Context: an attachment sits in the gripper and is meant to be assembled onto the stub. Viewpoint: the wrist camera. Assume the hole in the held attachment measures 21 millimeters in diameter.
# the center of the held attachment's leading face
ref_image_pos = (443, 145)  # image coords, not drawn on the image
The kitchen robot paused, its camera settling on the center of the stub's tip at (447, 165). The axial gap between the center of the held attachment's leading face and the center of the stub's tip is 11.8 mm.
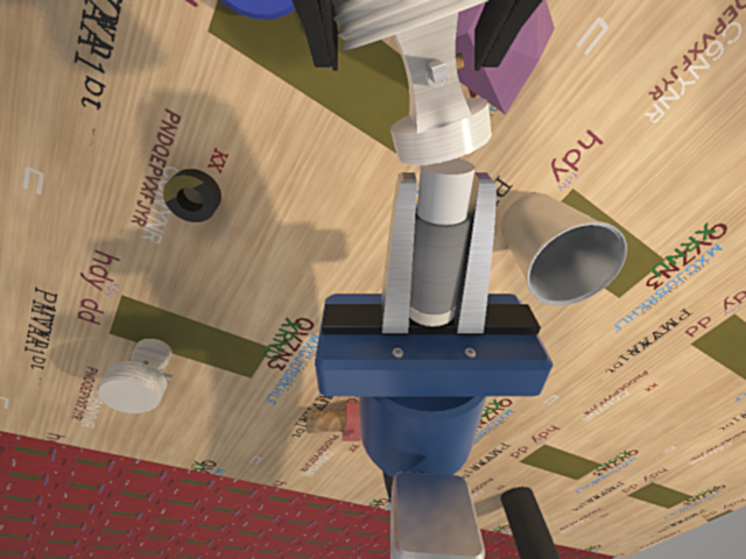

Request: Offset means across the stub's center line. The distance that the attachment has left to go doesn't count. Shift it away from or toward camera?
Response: Away

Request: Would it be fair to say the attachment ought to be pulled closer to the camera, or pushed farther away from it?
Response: pushed

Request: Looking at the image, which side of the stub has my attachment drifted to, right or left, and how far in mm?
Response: Left, 2.3 mm

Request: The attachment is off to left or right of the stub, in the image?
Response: Left

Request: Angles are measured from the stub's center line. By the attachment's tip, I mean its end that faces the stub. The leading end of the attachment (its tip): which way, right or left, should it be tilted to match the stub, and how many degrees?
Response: Left, 17°
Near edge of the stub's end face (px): (446, 174)
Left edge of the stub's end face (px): (420, 163)
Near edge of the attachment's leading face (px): (441, 162)
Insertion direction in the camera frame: [0.00, 0.81, 0.59]
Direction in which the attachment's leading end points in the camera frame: [0.29, 0.78, 0.55]
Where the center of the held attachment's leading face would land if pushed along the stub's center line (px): (439, 180)
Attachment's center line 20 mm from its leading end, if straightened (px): (450, 76)
